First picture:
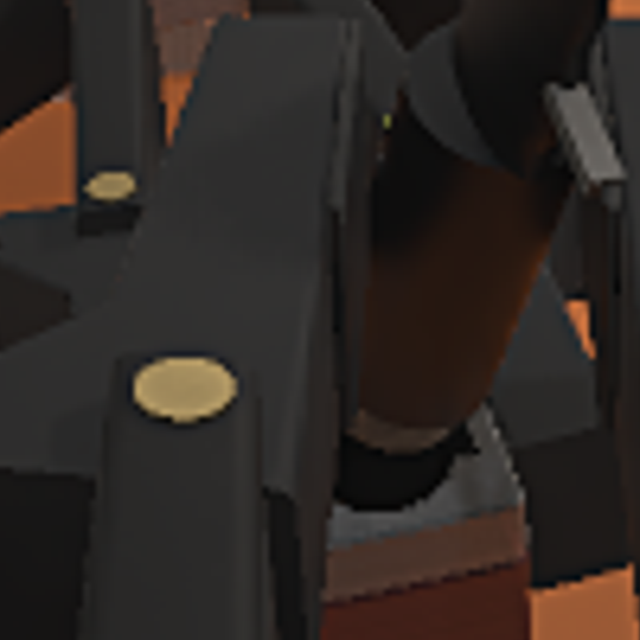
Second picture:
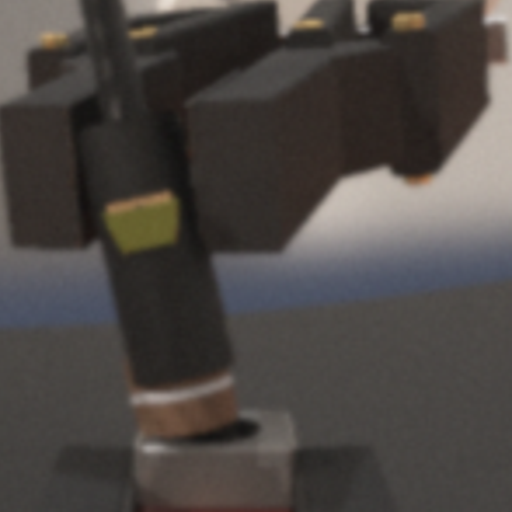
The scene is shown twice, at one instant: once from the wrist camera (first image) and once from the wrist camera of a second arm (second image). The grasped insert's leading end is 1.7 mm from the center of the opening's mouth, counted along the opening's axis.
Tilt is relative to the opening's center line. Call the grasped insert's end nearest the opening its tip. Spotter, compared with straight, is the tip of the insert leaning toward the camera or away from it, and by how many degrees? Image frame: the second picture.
Toward the camera, 7°
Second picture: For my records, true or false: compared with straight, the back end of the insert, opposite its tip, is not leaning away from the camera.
False
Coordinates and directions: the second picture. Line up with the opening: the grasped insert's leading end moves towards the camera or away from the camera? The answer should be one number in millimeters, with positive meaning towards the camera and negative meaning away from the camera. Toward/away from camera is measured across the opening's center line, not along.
-4
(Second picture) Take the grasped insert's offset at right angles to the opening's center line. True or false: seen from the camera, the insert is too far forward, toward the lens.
True
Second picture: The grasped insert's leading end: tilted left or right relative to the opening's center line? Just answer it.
Right
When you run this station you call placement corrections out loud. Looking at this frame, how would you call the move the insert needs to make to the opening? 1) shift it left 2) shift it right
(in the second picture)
2
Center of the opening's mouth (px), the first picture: (380, 457)
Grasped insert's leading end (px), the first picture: (392, 402)
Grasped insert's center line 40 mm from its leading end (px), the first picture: (514, 55)
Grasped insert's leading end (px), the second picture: (197, 425)
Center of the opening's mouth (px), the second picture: (215, 428)
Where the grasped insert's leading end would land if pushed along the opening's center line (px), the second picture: (198, 438)
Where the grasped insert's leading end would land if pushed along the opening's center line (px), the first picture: (393, 415)
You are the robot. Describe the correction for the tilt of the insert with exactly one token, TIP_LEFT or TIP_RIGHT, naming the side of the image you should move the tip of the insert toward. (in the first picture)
TIP_RIGHT
